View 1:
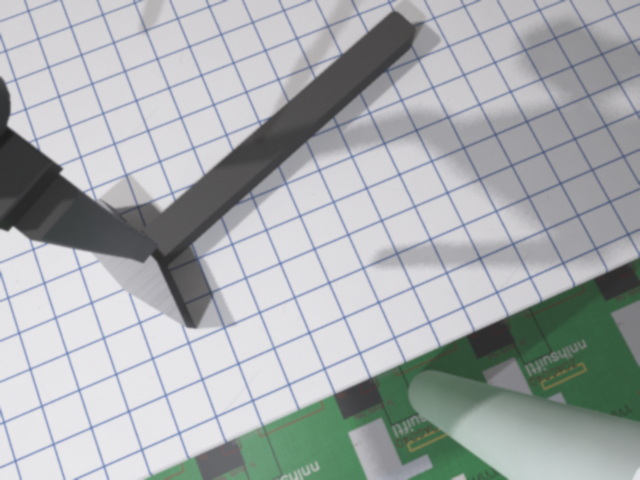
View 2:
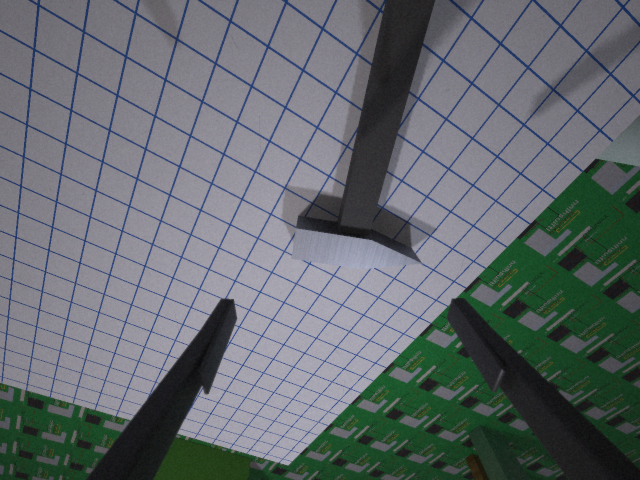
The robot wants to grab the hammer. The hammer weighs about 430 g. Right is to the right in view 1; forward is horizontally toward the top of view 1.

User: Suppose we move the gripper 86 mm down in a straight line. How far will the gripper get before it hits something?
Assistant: All the way
